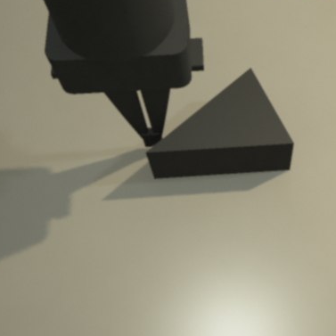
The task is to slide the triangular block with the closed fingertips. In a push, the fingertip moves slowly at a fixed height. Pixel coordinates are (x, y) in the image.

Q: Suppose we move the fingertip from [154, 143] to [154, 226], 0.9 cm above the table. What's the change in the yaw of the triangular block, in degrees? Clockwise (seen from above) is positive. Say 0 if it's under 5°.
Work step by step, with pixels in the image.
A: In the image, it goes mostly down.
The center of mass is at [231, 134]. Projected to the push's height, it's at [232, 142].
The push's line passes left of the center of mass.
Pushing down, left of the center of mass, turns it counterclockwise.
Answer: -20
